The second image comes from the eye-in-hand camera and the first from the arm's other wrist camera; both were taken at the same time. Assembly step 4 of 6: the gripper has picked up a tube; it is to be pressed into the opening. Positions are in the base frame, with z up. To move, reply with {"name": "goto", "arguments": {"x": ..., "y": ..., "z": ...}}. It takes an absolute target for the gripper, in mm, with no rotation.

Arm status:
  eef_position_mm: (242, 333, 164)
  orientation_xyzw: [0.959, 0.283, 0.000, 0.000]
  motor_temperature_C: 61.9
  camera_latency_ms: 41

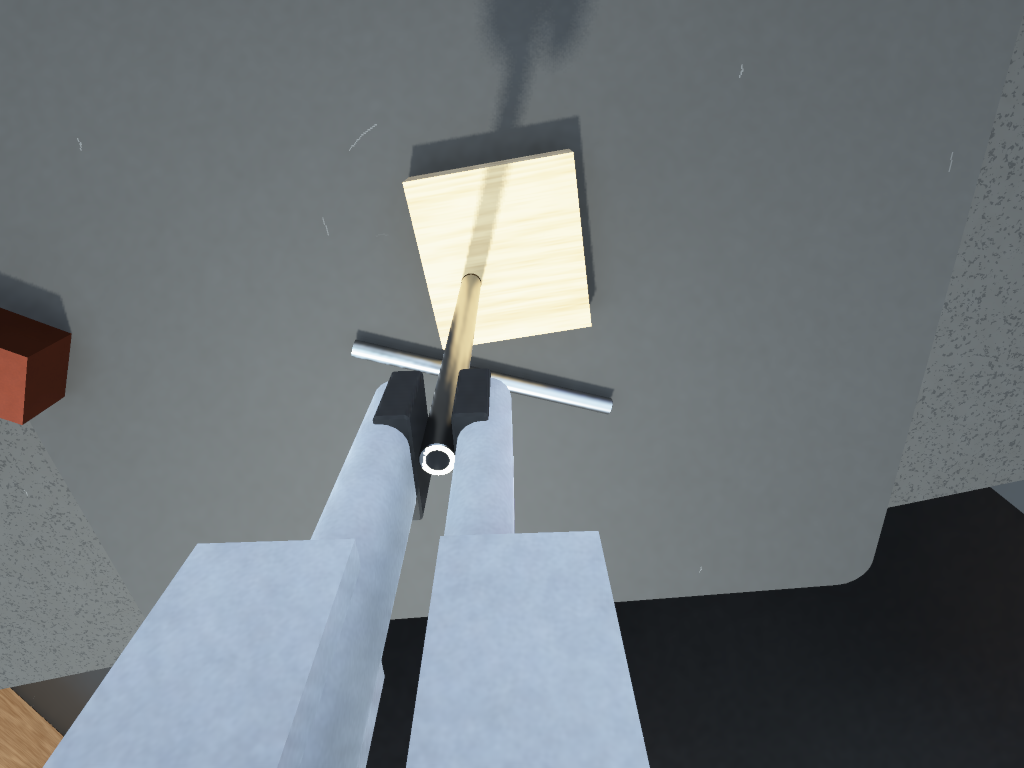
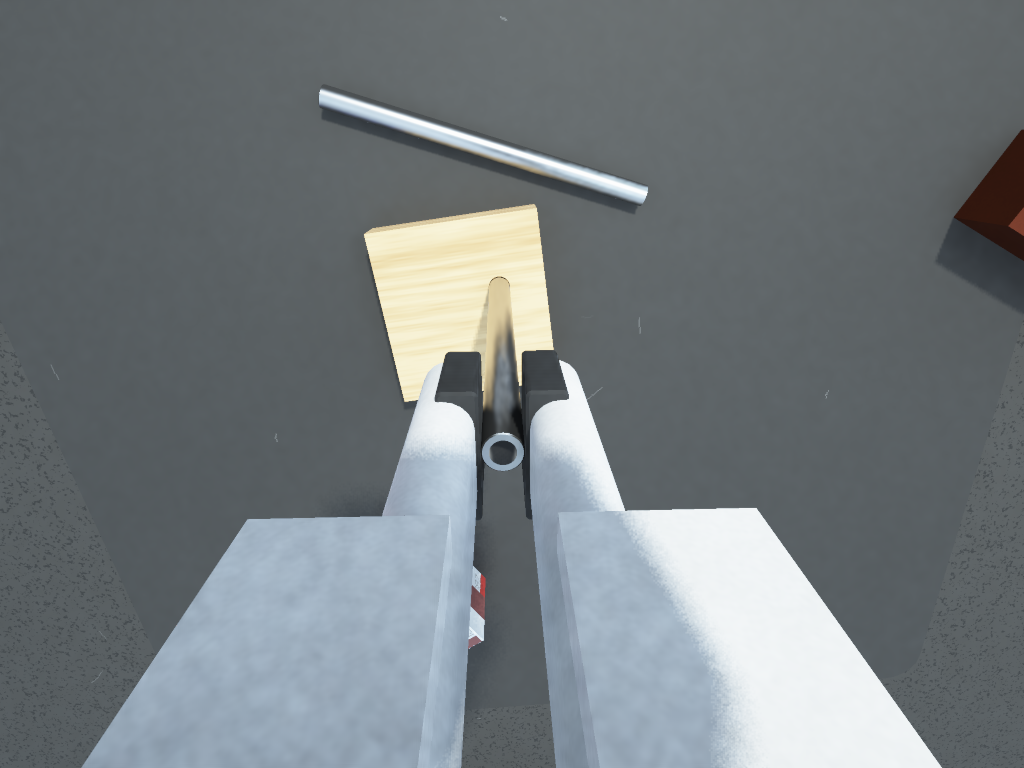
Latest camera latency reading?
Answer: 41 ms
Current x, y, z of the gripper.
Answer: (242, 333, 164)
